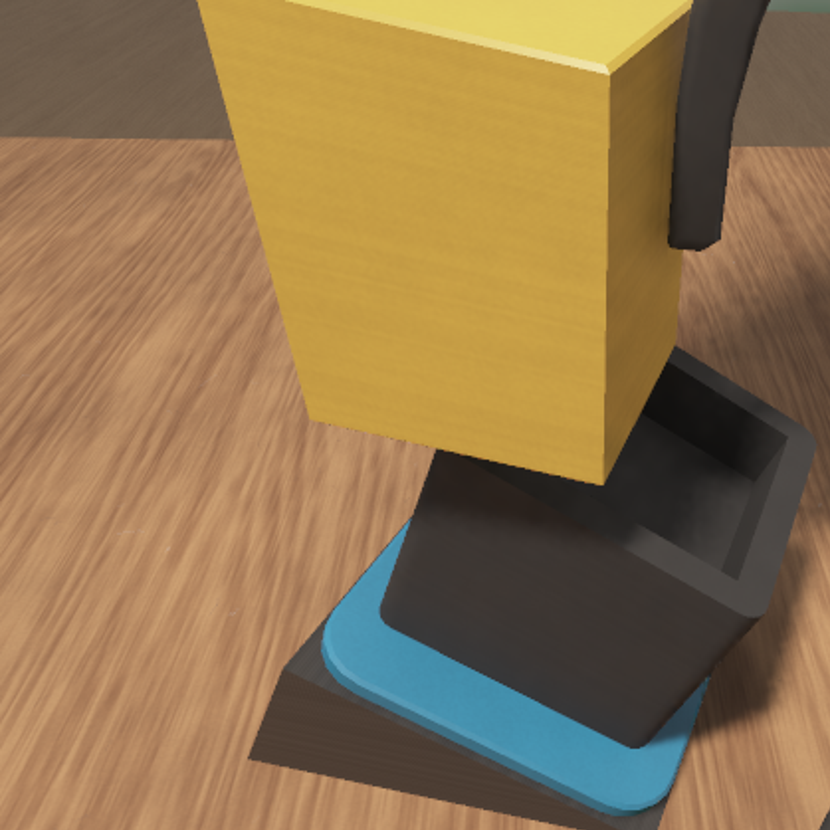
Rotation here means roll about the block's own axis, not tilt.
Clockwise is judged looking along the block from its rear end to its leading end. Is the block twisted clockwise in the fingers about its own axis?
Yes
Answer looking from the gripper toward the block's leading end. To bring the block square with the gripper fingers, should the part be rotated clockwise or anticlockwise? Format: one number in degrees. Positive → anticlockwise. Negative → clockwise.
16.4
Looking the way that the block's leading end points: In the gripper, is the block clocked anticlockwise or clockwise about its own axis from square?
Clockwise
